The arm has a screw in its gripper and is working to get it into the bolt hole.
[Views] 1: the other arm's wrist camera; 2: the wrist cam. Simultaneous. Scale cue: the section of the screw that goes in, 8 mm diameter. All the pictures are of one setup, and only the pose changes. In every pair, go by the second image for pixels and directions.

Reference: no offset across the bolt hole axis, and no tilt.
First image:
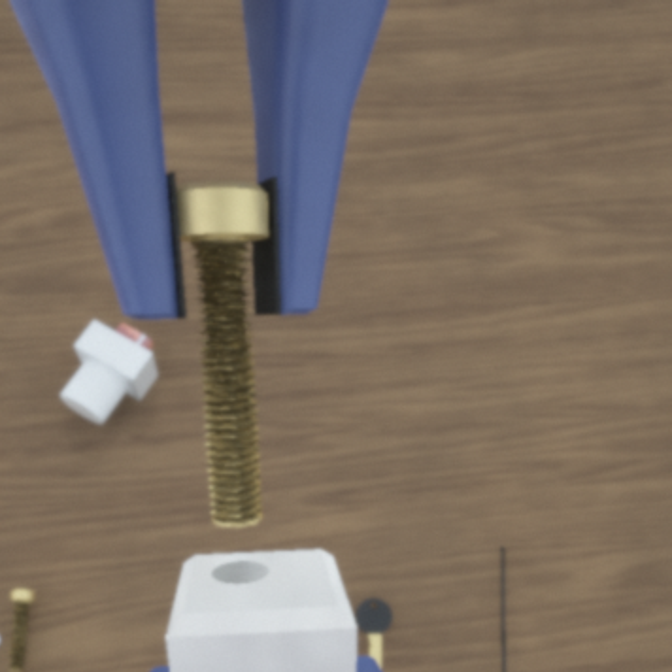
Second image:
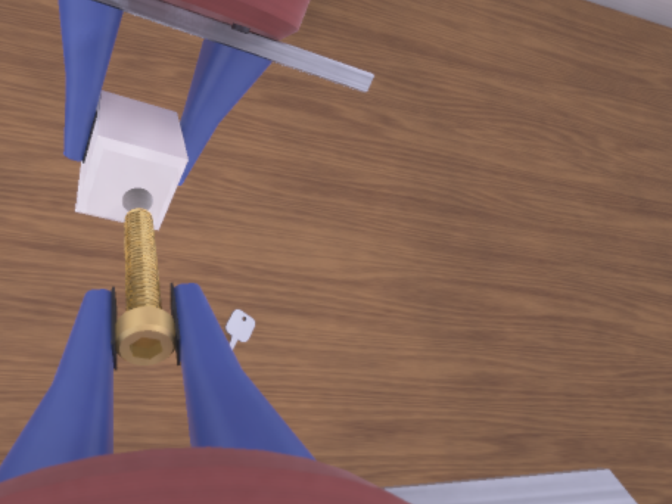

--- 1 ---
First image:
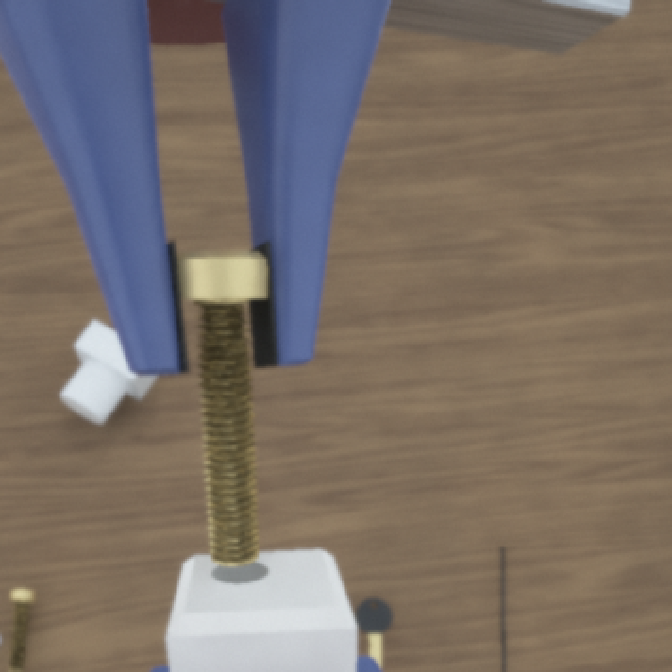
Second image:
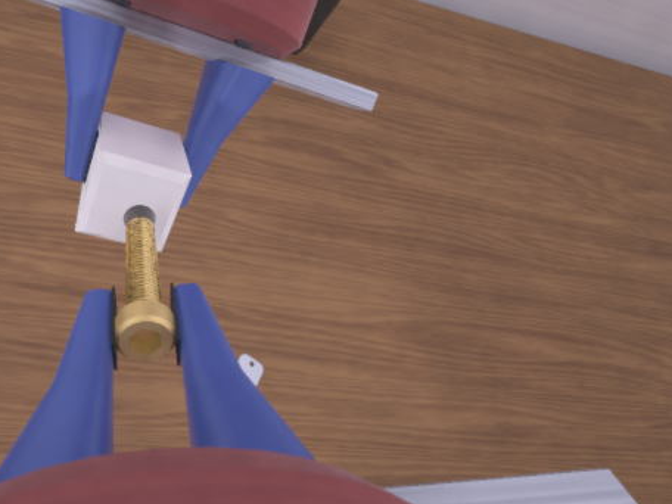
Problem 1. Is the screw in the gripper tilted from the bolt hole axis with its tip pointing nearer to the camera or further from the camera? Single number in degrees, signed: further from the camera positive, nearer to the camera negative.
1

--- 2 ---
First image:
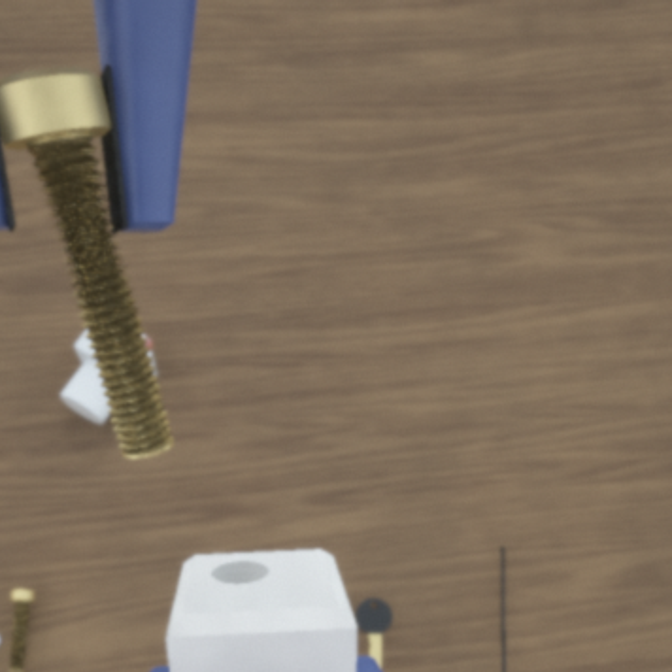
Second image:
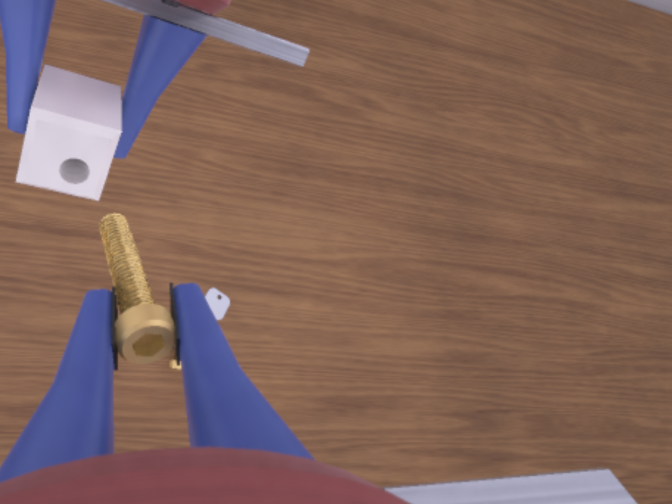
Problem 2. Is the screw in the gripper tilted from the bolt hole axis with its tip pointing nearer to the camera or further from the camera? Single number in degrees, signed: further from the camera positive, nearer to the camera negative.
5
